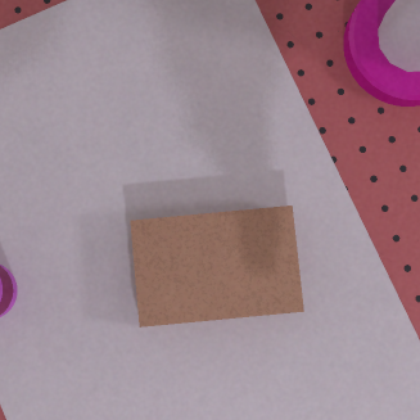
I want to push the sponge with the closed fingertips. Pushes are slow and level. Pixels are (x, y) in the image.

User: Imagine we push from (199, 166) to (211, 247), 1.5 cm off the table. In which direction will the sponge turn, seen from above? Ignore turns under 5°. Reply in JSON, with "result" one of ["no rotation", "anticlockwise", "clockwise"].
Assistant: {"result": "no rotation"}

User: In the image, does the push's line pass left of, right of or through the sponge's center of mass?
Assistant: Through it

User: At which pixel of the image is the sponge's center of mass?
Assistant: (215, 266)

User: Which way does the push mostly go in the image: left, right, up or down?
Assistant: down
